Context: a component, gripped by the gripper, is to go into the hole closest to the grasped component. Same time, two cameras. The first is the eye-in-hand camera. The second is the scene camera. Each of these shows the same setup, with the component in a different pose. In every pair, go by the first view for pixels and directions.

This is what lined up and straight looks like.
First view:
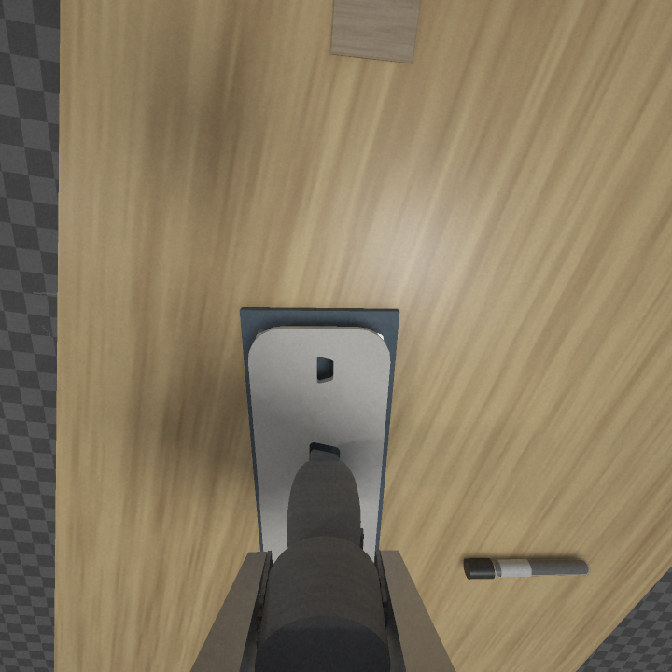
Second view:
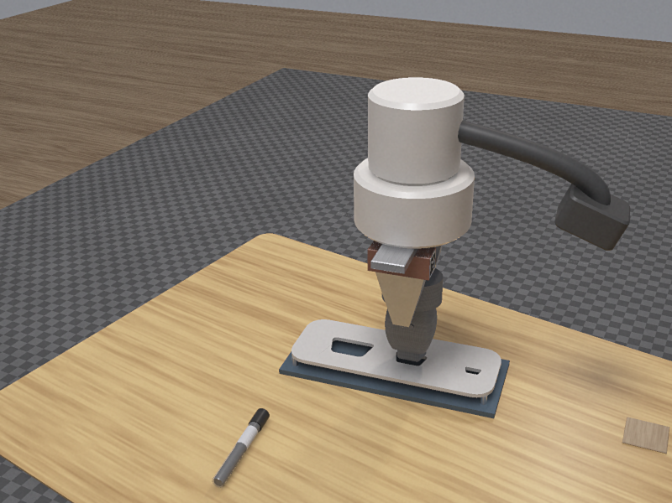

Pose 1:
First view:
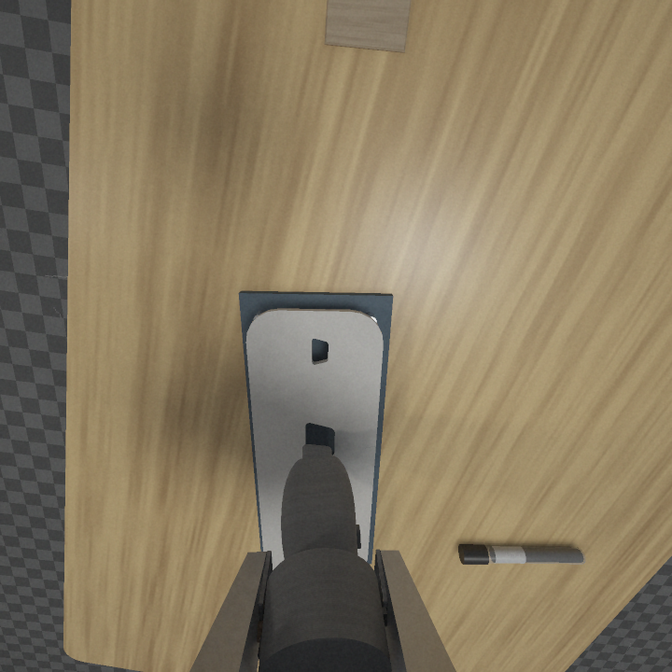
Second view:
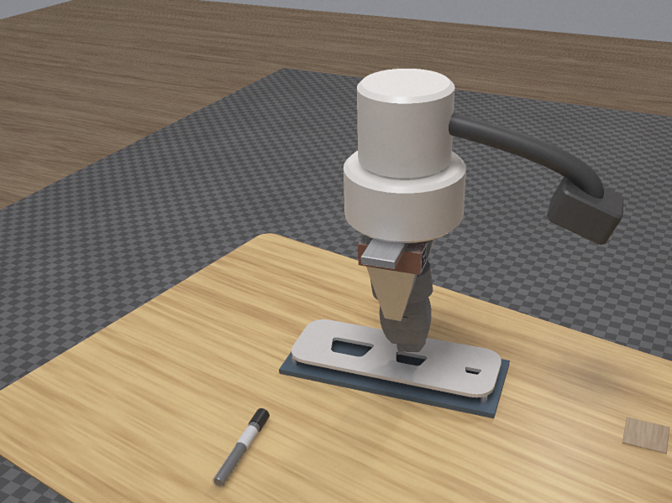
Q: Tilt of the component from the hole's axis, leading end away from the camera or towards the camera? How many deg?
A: towards, 6°

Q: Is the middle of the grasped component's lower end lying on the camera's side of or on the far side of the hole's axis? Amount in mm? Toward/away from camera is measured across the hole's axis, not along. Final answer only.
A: far side, 0.1 mm

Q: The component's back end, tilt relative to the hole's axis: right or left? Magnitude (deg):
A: right, 5°
